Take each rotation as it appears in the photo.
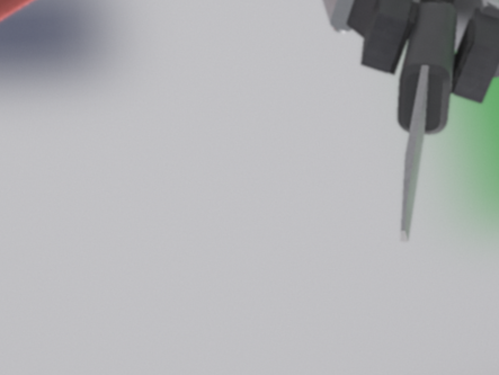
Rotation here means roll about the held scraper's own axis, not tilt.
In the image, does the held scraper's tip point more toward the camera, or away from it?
toward
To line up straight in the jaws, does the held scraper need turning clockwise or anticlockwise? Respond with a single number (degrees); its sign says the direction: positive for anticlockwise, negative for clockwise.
-16
